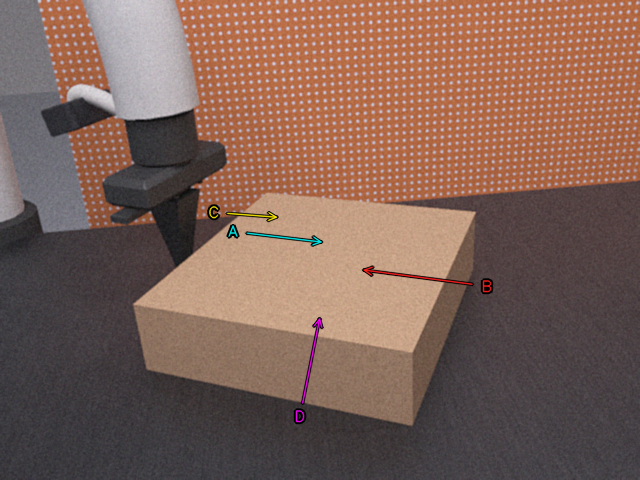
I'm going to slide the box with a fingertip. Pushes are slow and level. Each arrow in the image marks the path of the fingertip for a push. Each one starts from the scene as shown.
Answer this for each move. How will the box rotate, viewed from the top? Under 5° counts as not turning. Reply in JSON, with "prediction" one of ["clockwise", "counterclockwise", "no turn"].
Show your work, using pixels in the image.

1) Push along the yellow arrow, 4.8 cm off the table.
Center of mass: [324, 284]
Path: [227, 213] to [276, 217]
Looking along the push, its line passes 7.3 cm left of the center of mass.
Pushing on the left turns it clockwise.
Answer: {"prediction": "clockwise"}

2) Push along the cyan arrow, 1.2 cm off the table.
Center of mass: [324, 284]
Path: [246, 233] to [320, 241]
Looking along the push, its line passes 10.0 cm left of the center of mass.
Pushing on the left turns it clockwise.
Answer: {"prediction": "clockwise"}
